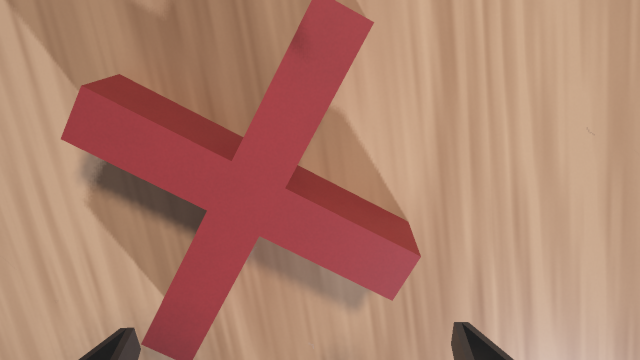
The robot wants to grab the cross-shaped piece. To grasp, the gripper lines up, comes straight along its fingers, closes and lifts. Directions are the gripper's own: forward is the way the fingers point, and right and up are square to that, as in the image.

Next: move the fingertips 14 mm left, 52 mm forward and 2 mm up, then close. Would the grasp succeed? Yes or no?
Yes

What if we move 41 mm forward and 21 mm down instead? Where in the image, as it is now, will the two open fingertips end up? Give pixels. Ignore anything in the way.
(192, 279) and (418, 275)

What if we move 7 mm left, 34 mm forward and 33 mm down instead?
(172, 325) and (396, 321)

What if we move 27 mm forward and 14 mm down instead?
(178, 295) and (427, 290)
